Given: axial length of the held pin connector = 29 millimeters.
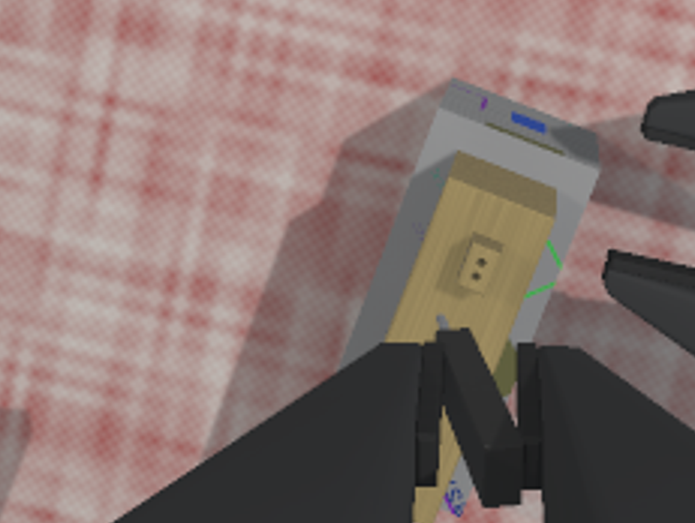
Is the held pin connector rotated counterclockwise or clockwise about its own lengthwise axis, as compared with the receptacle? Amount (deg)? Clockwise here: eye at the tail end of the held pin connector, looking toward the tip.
Hard to tell from this view: somewhere between 1.0 deg clockwise and 33.0 deg counterclockwise. I'd look again from closer, or from another side.
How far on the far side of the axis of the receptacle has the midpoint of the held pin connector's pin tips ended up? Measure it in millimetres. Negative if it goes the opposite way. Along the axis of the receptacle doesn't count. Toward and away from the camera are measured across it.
-18
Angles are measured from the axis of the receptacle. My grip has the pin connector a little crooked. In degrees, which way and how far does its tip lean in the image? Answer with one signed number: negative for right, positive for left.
17.1°
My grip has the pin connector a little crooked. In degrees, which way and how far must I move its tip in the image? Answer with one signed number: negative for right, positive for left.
-17.1°
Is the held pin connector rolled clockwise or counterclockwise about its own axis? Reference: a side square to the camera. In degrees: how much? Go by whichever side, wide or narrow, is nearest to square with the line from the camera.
Unclear from this view: somewhere between 43.0 deg clockwise and 10.0 deg clockwise. I'd look again from closer, or from another side.
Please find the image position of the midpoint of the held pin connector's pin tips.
(440, 328)
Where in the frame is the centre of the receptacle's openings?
(478, 270)
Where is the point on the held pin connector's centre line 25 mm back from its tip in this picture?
(493, 452)
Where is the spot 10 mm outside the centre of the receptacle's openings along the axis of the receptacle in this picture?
(474, 290)
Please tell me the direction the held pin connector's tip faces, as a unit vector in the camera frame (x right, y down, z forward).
[-0.17, -0.20, 0.97]
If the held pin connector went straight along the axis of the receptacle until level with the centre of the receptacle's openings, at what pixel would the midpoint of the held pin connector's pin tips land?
(483, 162)
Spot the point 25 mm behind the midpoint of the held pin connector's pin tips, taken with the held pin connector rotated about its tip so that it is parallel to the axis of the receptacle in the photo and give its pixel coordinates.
(414, 427)
